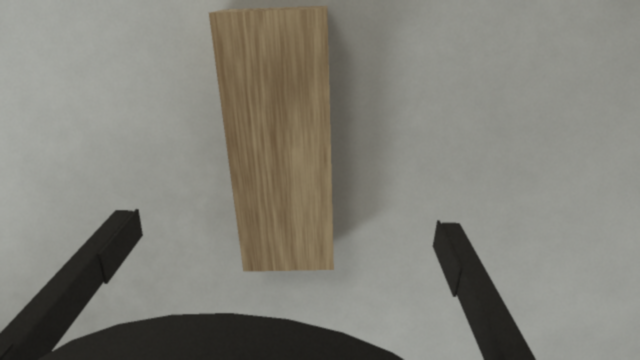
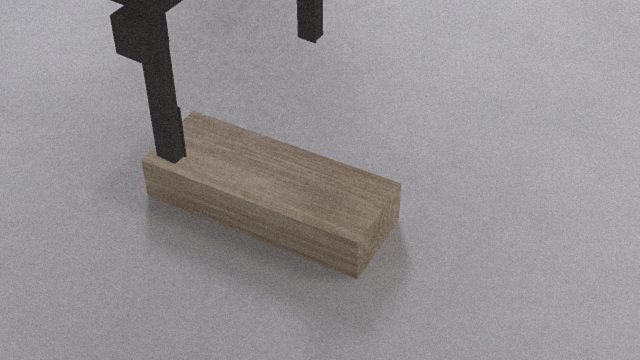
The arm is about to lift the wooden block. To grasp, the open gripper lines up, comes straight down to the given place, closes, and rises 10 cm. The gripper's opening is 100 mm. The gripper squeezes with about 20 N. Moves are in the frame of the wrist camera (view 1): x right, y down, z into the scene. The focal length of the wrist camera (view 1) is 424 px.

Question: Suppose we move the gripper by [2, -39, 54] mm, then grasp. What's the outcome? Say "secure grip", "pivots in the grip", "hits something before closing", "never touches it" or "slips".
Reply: secure grip

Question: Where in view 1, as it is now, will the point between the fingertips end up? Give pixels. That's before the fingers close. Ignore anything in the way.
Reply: [300, 131]

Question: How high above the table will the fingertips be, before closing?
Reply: 12 mm

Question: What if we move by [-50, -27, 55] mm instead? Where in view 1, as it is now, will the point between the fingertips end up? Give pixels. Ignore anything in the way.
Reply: [191, 158]

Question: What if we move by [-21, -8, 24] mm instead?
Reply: [240, 201]

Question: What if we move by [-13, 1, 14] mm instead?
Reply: [257, 225]

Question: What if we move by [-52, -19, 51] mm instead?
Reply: [184, 175]

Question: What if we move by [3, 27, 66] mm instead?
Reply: [303, 267]

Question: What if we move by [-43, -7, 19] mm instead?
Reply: [179, 203]

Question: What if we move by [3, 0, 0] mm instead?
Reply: [295, 227]

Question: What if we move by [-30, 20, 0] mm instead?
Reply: [200, 287]
